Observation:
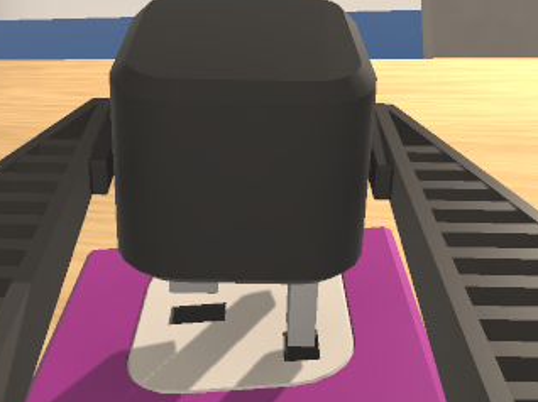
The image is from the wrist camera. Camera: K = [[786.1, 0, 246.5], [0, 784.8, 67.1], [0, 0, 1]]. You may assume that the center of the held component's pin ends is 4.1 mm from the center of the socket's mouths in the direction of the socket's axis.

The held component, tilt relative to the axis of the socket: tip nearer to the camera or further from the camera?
further
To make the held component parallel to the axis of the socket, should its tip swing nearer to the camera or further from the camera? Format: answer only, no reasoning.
nearer
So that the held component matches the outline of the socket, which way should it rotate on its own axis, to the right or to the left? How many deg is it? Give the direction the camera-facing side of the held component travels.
1° left
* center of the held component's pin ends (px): (239, 288)
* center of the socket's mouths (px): (241, 310)
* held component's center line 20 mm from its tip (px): (241, 184)
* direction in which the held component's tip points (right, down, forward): [-0.02, 0.93, 0.37]
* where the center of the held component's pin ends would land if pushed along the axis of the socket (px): (241, 310)
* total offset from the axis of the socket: 0 mm
